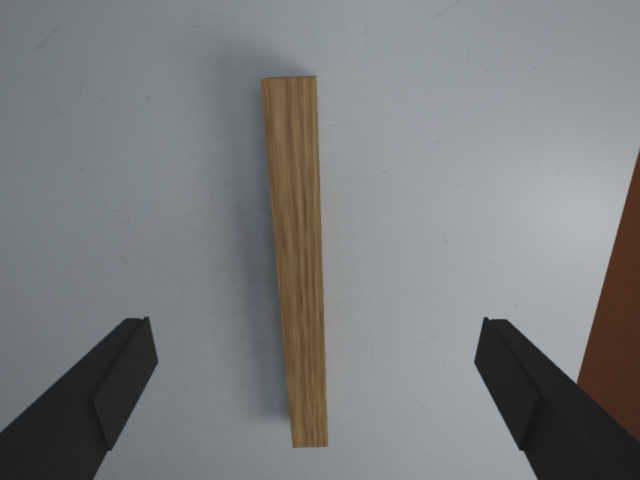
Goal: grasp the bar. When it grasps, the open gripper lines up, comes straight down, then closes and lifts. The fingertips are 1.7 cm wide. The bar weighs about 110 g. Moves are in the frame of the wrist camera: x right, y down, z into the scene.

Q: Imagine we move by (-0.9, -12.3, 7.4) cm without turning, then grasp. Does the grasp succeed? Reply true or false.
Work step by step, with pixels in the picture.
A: Open fingertips: (202, 44) and (397, 45)
Their height above the table: 1.7 cm
Way in: clear.
Between the pads: nothing. They close 0.6 cm to the side of it.
Answer: false
